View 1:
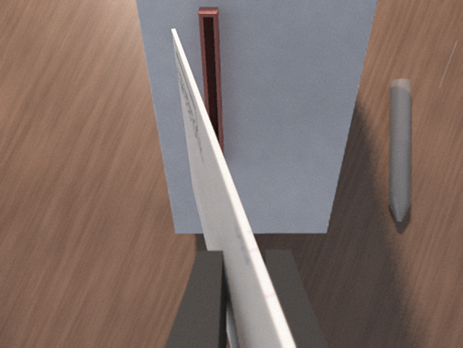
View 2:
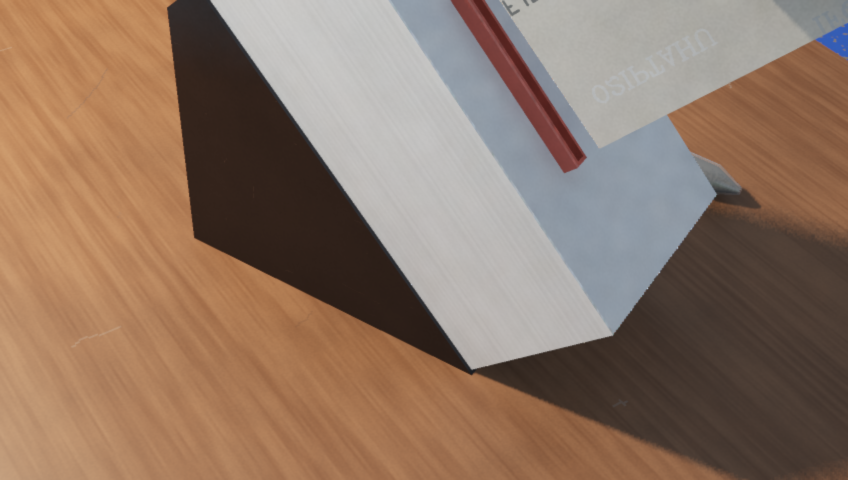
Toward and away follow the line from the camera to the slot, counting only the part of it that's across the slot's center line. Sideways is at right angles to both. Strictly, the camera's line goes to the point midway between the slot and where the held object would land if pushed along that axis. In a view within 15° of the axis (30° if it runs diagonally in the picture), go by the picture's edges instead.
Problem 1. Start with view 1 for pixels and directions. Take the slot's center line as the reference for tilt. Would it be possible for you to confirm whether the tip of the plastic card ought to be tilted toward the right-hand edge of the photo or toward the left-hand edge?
It ought to be tilted toward the right-hand edge.
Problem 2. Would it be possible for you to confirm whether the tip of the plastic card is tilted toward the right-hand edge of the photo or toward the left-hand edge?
It is tilted toward the left-hand edge.
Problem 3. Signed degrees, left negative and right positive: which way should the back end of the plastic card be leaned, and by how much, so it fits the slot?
-14°
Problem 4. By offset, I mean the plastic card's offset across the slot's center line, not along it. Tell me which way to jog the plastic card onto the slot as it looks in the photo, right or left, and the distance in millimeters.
Right, 8.0 millimeters
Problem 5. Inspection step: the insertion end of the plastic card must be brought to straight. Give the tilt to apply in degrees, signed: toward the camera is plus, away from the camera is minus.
4°
